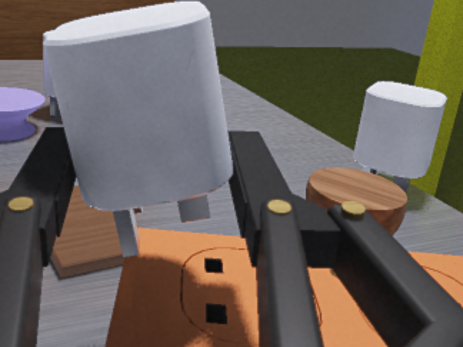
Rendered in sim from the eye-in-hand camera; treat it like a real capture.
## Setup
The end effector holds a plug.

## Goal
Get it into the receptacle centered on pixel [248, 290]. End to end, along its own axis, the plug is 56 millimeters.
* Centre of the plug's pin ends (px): [168, 222]
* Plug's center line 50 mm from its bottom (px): [132, 41]
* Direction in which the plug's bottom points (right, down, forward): [0.16, 0.93, 0.32]
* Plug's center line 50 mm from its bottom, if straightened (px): [185, 40]
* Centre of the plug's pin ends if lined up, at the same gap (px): [257, 232]
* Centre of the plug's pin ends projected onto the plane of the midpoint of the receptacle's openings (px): [163, 280]

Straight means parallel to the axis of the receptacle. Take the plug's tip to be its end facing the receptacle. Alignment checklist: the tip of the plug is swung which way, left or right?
right

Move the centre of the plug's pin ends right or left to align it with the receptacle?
Right

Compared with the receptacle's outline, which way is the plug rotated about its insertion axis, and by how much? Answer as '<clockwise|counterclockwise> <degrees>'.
counterclockwise 4

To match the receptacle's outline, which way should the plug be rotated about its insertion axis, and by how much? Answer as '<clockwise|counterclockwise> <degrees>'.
clockwise 4
